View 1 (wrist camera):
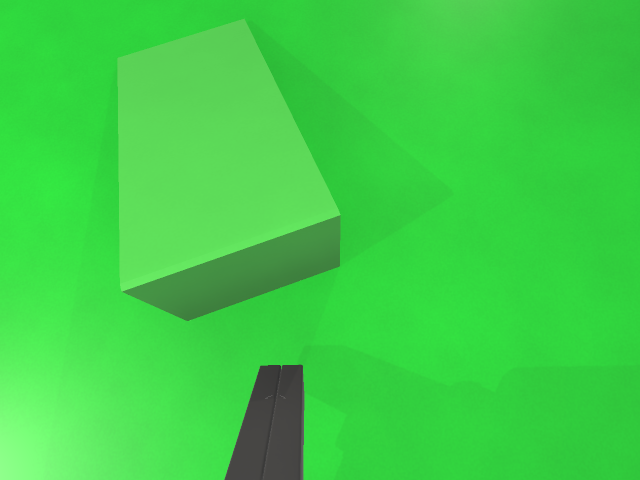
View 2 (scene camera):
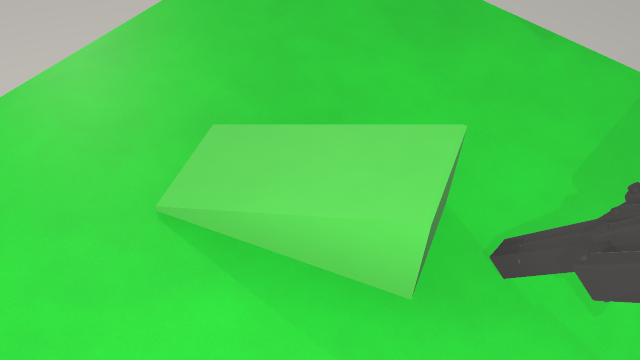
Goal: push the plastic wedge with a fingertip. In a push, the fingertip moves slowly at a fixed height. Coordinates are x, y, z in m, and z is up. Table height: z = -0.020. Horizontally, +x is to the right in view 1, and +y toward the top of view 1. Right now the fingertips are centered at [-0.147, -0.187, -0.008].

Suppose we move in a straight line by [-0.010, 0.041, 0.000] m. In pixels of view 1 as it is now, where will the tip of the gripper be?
[256, 249]

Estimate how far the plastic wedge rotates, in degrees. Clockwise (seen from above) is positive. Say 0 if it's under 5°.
0

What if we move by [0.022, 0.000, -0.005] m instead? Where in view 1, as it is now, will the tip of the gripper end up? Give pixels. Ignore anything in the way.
[355, 381]

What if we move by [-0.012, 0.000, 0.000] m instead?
[243, 380]

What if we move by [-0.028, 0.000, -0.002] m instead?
[191, 381]

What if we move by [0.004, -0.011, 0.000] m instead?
[294, 422]

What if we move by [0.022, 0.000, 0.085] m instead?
[387, 367]
